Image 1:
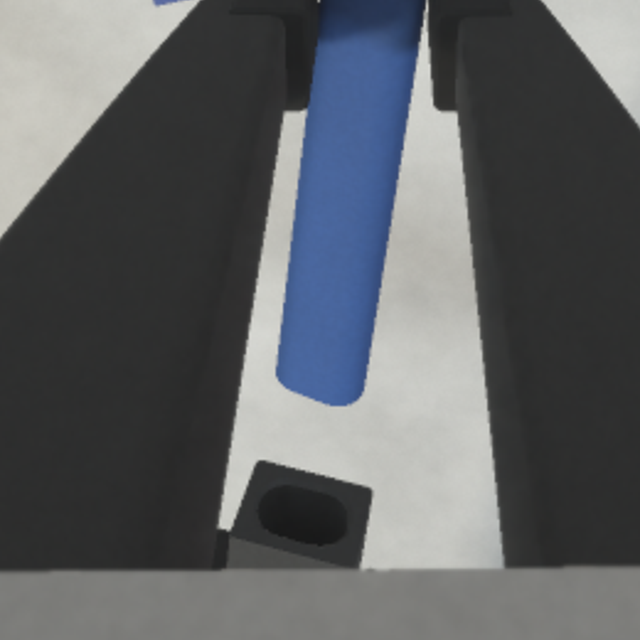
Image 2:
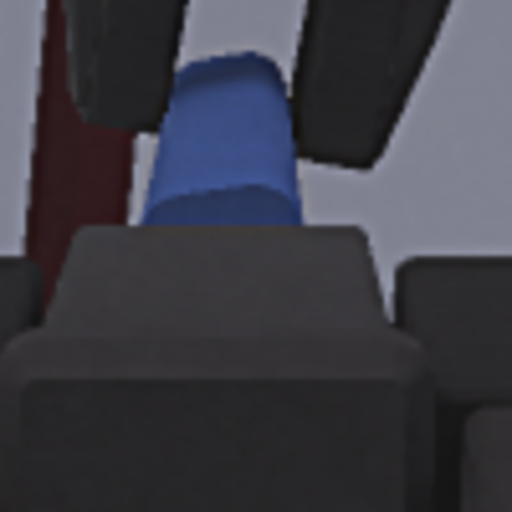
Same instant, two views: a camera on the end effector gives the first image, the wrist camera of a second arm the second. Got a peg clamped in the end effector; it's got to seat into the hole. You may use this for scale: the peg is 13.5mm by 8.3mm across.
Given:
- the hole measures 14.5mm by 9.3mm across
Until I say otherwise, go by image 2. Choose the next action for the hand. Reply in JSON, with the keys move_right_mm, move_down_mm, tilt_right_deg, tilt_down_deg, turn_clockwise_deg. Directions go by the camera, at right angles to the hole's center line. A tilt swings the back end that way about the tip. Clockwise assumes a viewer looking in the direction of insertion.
{"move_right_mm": 0.3, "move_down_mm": 0.3, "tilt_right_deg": 0, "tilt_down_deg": 0, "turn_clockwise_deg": -8}

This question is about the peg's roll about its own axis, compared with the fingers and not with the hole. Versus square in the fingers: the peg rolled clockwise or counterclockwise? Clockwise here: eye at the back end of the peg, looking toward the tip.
clockwise
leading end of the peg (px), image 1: (320,377)
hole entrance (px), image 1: (303,511)
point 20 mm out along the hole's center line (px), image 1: (316,417)
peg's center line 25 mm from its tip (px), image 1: (339,241)
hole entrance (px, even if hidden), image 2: (220,331)
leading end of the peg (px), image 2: (220,240)
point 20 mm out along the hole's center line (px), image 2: (223,266)
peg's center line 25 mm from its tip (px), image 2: (223,184)
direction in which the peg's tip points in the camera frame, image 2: [0.00, 0.20, -0.98]
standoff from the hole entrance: 28.1 mm
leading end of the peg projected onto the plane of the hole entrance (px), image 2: (216,326)
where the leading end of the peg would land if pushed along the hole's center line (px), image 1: (301,513)

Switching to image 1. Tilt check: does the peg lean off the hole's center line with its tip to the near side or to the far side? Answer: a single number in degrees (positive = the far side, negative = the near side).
0
